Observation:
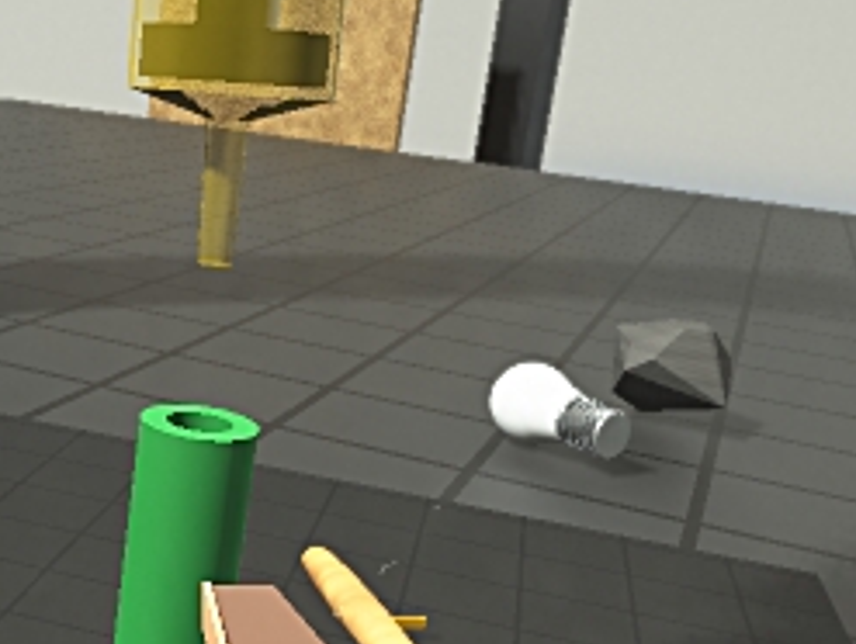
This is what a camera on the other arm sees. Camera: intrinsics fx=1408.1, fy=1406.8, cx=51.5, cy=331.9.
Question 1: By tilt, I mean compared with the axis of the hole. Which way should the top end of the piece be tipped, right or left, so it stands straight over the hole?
It should be tipped right.
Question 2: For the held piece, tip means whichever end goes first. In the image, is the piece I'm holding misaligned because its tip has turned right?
Yes
